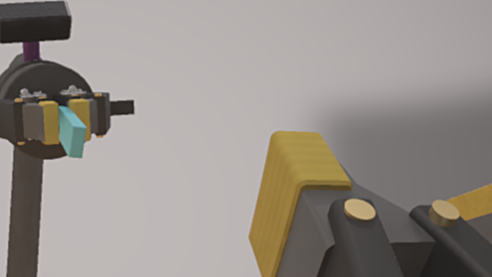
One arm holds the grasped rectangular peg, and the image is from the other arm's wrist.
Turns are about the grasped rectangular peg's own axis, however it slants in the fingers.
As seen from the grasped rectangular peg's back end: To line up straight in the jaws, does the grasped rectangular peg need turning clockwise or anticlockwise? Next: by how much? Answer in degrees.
clockwise, 10.4°
